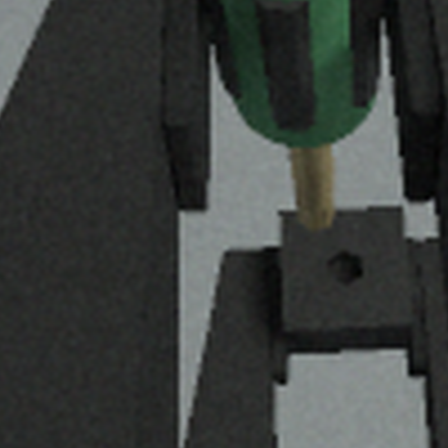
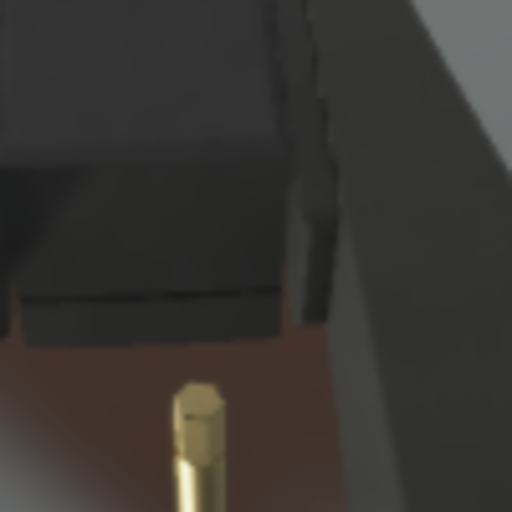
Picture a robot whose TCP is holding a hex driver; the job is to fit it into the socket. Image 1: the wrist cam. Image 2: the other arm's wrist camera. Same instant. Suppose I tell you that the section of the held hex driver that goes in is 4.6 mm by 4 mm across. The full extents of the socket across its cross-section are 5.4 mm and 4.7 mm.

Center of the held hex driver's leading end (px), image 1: [316, 215]
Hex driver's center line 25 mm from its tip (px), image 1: [311, 158]
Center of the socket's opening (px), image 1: [345, 267]
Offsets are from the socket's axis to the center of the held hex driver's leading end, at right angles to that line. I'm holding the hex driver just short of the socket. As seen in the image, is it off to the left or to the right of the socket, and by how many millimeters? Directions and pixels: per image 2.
To the right, 3.8 mm
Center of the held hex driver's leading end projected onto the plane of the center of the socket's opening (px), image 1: [317, 264]
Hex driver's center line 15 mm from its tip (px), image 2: [201, 468]
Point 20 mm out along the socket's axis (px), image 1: [346, 235]
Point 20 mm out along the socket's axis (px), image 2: [153, 367]
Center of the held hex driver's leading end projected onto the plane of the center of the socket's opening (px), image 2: [197, 233]
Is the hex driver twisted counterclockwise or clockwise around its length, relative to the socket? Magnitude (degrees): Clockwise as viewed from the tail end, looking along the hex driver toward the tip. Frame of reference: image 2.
16° clockwise
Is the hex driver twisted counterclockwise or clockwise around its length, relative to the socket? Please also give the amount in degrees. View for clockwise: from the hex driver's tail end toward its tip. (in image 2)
16° clockwise
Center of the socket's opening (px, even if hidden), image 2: [147, 243]
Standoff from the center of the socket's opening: 28.2 mm
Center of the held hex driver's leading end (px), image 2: [198, 400]
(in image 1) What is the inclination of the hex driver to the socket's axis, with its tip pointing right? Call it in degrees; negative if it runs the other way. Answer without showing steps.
1
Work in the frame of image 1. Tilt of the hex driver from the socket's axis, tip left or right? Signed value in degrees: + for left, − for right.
-1
